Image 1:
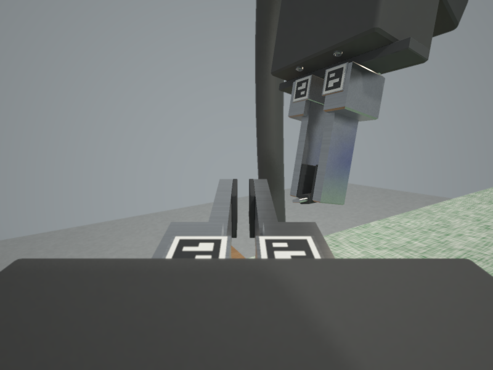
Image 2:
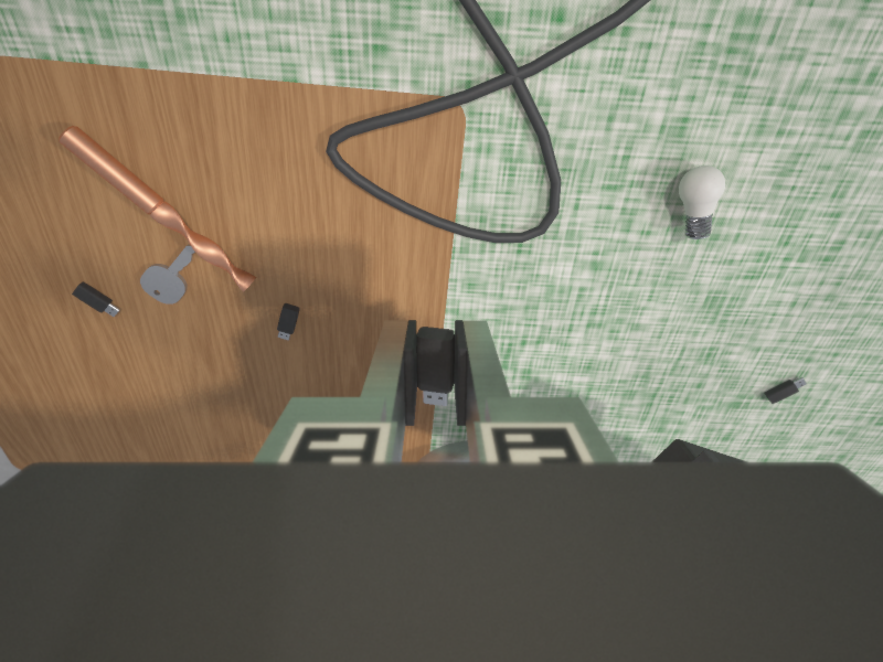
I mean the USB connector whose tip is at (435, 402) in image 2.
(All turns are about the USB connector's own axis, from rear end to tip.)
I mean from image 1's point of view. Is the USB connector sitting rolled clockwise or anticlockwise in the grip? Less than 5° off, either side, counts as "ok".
anticlockwise

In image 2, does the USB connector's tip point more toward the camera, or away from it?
away
